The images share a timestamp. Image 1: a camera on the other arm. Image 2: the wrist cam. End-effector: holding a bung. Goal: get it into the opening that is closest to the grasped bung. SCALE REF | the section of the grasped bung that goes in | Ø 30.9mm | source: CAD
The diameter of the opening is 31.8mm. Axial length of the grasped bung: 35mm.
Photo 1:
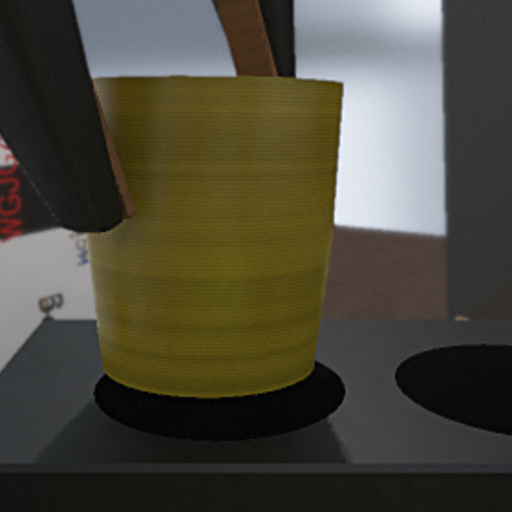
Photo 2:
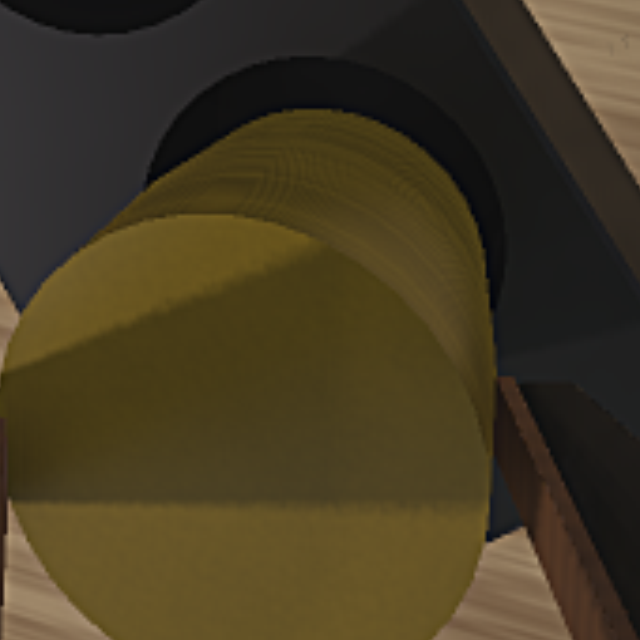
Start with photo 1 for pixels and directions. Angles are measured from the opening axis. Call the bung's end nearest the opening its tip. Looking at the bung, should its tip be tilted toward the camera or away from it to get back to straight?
away
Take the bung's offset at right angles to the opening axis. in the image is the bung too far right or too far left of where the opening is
too far left
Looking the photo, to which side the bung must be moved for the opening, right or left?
Right
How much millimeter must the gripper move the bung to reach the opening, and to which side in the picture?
1 mm to the right
